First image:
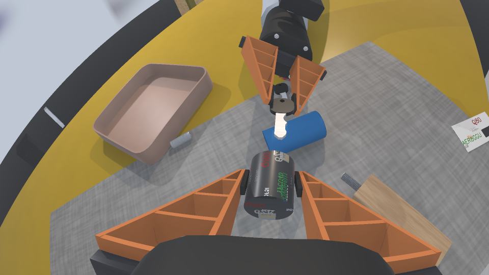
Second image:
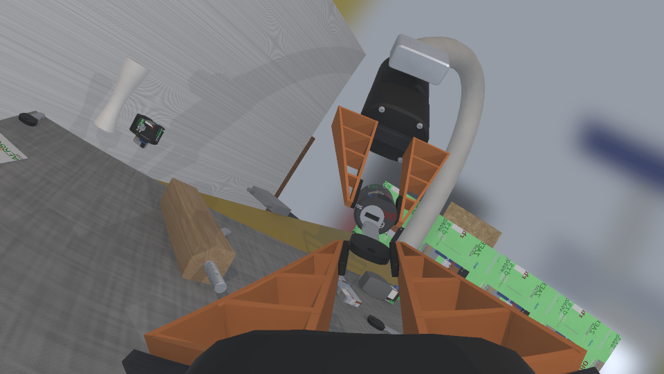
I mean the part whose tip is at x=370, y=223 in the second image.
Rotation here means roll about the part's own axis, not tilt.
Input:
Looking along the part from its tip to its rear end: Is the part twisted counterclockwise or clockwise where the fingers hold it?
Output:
counterclockwise

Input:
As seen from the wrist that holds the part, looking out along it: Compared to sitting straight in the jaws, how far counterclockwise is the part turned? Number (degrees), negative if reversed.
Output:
-22

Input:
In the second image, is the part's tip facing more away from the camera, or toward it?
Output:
away

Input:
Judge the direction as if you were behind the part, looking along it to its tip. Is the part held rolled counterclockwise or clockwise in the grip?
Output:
clockwise

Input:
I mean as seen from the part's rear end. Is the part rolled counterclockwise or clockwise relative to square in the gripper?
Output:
clockwise
